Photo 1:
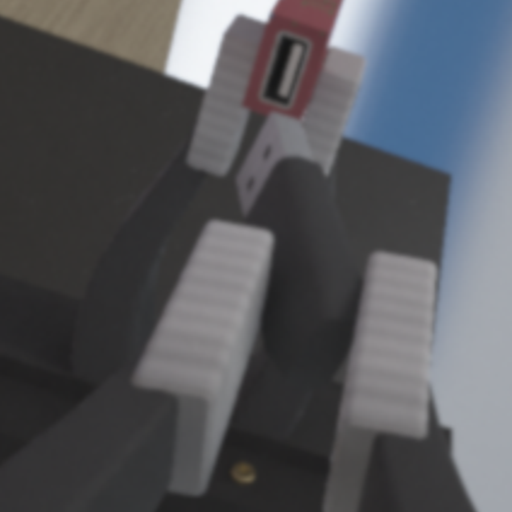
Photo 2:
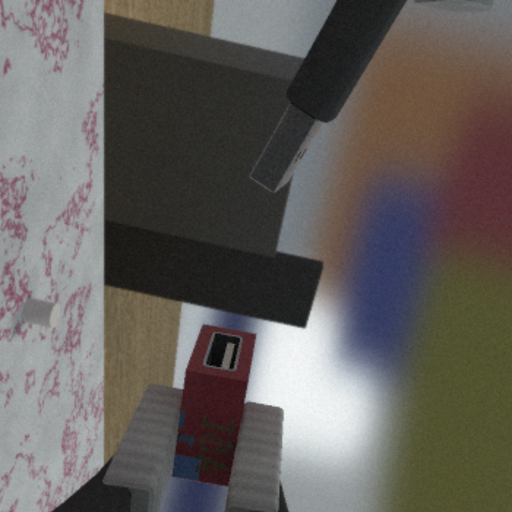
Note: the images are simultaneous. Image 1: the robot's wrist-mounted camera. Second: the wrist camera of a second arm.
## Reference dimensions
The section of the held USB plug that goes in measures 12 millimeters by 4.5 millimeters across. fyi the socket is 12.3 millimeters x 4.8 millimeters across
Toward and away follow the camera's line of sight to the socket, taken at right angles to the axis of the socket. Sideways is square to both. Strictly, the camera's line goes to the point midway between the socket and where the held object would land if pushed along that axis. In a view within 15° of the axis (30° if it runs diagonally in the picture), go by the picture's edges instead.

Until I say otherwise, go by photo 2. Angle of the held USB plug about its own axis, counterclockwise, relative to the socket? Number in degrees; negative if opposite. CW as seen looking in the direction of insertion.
-9.5
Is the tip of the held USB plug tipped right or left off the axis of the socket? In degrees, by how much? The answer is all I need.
left, 20.2°
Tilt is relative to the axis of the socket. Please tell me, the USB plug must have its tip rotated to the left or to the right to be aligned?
To the right.
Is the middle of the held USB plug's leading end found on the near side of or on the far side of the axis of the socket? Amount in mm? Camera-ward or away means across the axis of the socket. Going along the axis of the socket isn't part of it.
far side, 1.1 mm
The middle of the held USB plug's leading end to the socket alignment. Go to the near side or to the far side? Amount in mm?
near side, 1.1 mm
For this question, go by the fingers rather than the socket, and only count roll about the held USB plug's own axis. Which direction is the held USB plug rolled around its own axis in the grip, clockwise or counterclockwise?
clockwise
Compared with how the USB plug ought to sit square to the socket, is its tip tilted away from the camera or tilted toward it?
Away from the camera
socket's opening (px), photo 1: x=284, y=70
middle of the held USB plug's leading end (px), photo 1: x=267, y=150
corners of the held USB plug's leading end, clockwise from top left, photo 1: x=271, y=110, x=300, y=120, x=264, y=187, x=235, y=179
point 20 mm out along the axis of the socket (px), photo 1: x=261, y=119
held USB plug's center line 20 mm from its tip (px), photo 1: x=291, y=237
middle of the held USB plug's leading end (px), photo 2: x=269, y=180
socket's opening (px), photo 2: x=223, y=350
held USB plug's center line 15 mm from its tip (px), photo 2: x=321, y=89
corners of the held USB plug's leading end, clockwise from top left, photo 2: x=248, y=177, x=265, y=167, x=288, y=182, x=273, y=194
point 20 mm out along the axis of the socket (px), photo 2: x=241, y=244
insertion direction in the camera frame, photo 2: [-0.17, 0.87, 0.47]
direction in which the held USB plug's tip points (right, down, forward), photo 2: [-0.50, 0.74, 0.45]
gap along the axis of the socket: 30.7 mm
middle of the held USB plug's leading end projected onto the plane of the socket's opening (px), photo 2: x=239, y=350
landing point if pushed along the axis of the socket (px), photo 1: x=302, y=69
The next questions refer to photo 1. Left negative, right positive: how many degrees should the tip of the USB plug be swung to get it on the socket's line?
20.2°
